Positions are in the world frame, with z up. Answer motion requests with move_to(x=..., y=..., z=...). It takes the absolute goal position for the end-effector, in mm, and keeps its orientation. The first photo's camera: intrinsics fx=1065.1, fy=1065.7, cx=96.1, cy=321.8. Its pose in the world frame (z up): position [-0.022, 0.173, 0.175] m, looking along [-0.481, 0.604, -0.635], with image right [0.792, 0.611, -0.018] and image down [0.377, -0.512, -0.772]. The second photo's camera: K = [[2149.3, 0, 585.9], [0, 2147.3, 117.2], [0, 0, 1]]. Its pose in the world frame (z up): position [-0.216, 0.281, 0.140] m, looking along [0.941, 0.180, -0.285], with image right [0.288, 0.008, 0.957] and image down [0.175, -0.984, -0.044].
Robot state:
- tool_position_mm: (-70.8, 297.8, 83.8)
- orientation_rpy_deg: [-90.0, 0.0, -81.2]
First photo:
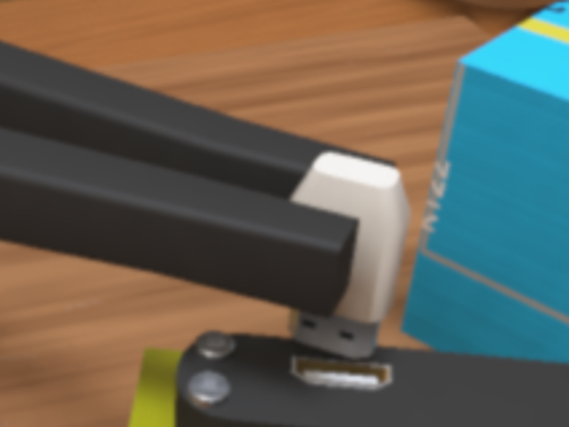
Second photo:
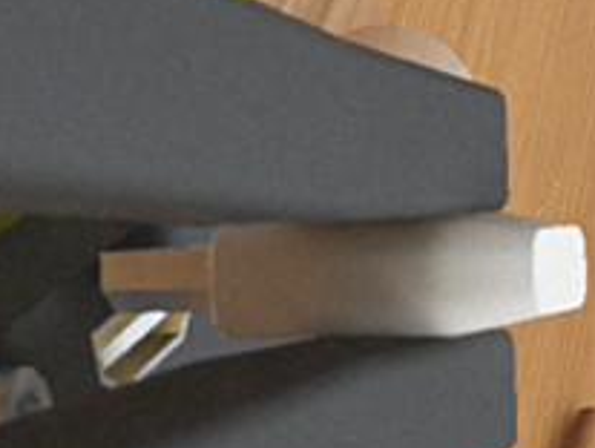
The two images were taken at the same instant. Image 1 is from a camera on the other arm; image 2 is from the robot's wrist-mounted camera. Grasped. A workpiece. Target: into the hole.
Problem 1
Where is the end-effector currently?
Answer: (-70.8, 297.8, 83.8)
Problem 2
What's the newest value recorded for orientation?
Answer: [-90.0, 0.0, -81.2]
